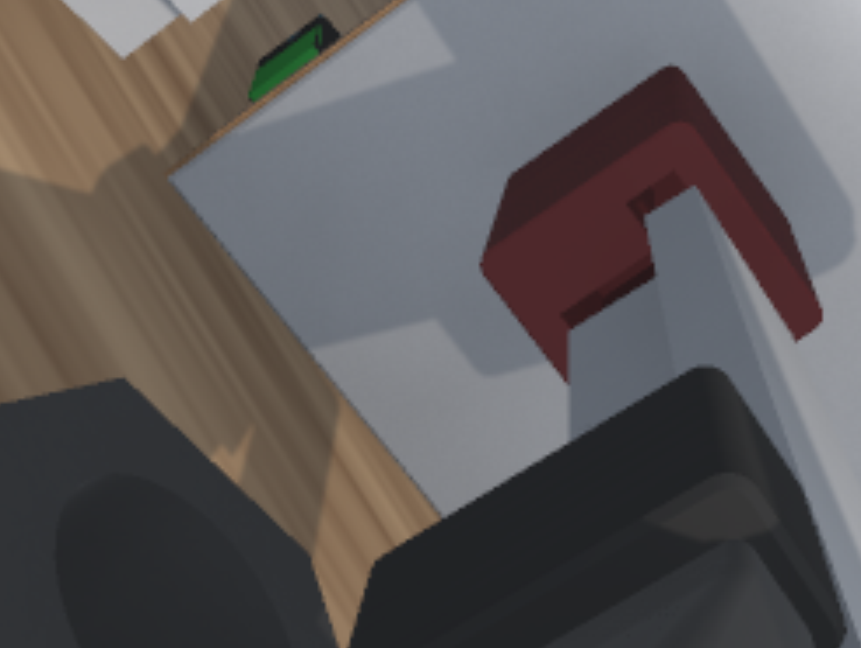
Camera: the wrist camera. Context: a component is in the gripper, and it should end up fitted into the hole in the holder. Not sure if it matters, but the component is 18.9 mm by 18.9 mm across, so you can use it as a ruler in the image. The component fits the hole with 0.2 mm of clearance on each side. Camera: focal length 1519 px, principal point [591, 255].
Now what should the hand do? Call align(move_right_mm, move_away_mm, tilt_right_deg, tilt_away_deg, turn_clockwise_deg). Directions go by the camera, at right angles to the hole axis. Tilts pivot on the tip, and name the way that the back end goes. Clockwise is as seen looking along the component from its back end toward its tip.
align(-1.3, 0.7, -2, 1, -3)
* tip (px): [664, 310]
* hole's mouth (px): [651, 291]
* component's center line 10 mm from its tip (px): [671, 342]
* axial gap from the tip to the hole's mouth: 8.7 mm
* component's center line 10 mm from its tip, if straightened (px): [667, 343]
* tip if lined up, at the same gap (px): [652, 317]
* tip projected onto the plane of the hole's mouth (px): [663, 284]
